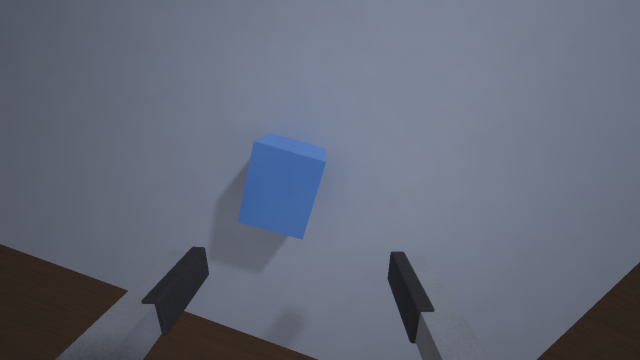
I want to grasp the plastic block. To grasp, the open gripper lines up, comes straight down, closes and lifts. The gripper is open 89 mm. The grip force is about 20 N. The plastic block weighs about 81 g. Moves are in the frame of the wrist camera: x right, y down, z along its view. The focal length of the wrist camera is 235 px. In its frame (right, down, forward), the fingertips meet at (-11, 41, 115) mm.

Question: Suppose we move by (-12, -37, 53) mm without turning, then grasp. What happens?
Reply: It's held firmly, and lifts cleanly.

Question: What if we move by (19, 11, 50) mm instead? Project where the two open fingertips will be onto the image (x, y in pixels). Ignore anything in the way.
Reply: (267, 252) and (394, 255)

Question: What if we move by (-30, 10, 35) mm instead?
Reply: (187, 257) and (326, 260)

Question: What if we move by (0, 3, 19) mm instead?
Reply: (223, 255) and (379, 258)

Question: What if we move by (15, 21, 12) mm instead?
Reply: (245, 291) and (409, 295)

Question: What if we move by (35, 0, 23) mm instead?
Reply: (285, 247) and (437, 250)

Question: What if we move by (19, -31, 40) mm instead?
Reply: (264, 193) and (399, 195)

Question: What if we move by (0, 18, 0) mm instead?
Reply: (207, 296) and (388, 301)
